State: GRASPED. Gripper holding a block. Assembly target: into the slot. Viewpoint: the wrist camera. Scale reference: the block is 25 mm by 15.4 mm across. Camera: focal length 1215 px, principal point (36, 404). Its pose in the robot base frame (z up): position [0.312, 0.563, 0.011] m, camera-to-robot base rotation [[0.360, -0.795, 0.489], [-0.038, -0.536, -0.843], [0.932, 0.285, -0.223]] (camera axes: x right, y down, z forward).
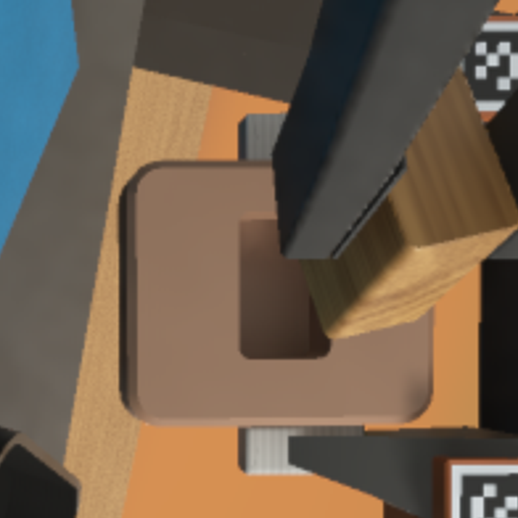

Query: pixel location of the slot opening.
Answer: (285, 285)
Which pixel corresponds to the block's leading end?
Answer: (347, 252)
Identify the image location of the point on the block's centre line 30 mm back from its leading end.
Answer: (424, 157)
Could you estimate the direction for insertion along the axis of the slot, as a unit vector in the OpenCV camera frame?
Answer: [-0.04, -0.05, 1.00]
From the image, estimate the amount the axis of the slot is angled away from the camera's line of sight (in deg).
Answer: 14 deg
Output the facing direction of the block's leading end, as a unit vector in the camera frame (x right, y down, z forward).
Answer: [-0.08, 0.28, 0.96]
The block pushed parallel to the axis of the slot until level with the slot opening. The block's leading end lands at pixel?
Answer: (288, 268)
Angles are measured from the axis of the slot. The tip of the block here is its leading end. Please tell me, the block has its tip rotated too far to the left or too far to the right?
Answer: Too far to the left.
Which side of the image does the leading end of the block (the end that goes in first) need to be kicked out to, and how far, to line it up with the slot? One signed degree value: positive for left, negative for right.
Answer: -2°
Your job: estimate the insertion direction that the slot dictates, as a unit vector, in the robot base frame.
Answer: [0.51, -0.82, -0.27]
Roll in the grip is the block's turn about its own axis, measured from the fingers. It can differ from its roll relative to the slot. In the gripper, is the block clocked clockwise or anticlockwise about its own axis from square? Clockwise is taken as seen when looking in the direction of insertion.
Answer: Anticlockwise
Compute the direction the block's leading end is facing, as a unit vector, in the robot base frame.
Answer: [0.22, -0.95, -0.21]
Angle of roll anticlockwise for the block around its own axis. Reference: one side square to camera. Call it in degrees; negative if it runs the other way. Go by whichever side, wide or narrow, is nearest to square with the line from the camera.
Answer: -36
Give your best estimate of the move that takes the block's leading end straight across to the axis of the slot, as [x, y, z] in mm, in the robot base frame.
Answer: [-2.4, -1.6, 0.4]
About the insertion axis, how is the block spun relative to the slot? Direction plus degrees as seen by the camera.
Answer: CCW 13°
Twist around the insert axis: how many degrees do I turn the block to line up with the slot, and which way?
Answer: 13°, clockwise
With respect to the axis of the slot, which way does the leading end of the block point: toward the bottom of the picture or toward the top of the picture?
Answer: Down
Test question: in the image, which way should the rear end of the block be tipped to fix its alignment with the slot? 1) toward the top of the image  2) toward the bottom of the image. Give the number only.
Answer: 2
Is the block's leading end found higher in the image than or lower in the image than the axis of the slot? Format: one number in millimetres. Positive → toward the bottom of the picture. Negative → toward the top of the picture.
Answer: -2.9
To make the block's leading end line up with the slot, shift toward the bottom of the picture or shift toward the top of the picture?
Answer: Down
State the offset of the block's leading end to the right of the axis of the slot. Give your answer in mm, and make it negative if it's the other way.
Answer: 0.5
